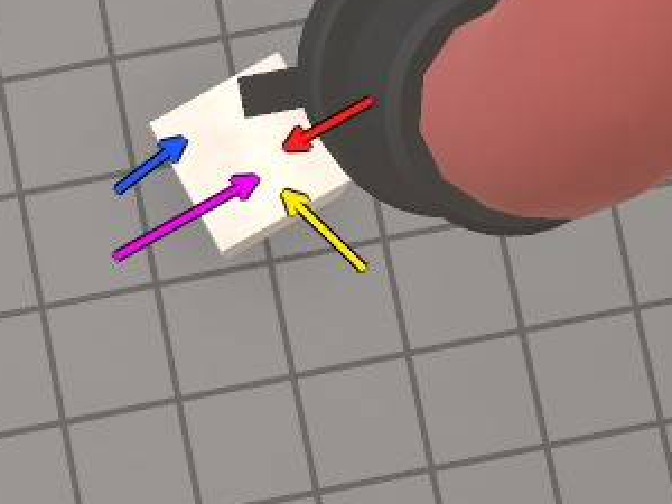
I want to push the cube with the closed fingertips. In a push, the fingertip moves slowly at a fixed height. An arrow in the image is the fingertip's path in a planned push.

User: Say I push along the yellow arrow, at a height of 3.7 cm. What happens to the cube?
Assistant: It slides along with almost no turn.
